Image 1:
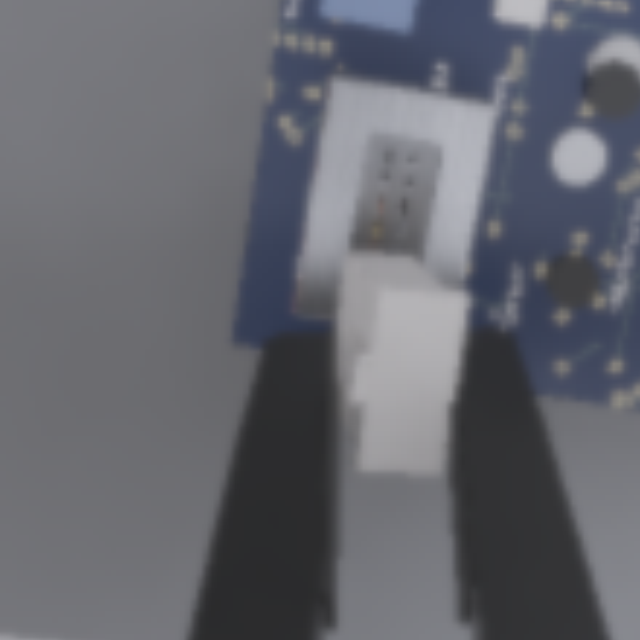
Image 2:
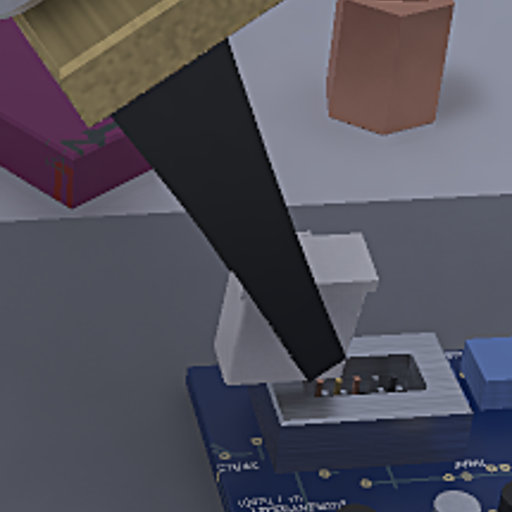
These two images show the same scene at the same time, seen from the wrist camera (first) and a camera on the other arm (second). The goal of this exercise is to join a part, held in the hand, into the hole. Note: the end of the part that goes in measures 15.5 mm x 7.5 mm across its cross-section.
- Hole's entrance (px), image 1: (393, 213)
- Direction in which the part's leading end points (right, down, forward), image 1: [-0.26, -0.29, 0.92]
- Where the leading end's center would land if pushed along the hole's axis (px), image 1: (372, 318)
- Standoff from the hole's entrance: 3.1 mm
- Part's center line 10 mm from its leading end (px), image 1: (392, 355)
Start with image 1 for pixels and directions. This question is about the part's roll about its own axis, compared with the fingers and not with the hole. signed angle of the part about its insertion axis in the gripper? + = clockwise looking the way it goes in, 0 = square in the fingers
+9°
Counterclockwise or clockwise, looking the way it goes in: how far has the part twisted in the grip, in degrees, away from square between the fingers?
clockwise, 9 degrees
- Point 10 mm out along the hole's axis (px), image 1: (394, 234)
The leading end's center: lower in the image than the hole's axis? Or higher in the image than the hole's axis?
Lower
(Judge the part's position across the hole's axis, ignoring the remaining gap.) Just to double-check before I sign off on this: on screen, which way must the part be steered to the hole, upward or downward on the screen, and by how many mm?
Upward, 11.2 mm
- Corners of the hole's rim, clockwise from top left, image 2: (294, 360), (412, 353), (428, 390), (308, 398)
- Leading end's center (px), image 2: (277, 361)
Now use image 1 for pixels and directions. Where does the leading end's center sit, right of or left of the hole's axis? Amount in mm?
2.4 mm left
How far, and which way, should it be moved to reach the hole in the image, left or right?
2.4 mm right
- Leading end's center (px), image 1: (372, 326)
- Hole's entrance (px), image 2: (361, 375)
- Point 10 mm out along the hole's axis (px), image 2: (370, 313)
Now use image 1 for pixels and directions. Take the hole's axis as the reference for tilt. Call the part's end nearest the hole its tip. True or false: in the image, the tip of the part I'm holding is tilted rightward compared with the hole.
False
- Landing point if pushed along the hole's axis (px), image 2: (274, 379)
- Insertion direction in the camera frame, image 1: [-0.07, -0.30, 0.95]
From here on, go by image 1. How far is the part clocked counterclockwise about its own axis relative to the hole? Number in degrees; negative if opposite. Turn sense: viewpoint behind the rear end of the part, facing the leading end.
2
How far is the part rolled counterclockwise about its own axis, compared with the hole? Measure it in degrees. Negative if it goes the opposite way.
2
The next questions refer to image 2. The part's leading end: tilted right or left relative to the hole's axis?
Left
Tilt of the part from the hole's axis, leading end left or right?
Left
